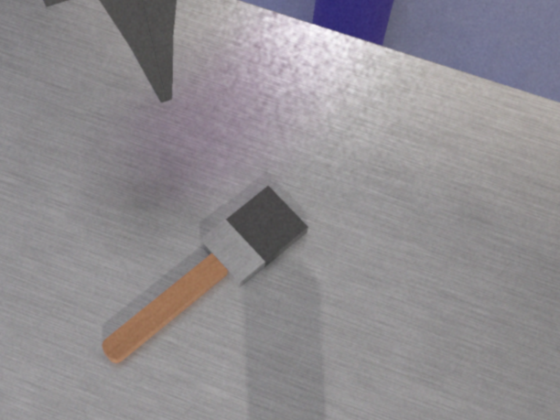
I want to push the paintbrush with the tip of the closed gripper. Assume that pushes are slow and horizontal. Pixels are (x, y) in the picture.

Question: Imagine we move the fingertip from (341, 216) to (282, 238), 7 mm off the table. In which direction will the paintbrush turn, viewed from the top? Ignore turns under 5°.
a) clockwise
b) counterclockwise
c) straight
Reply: c
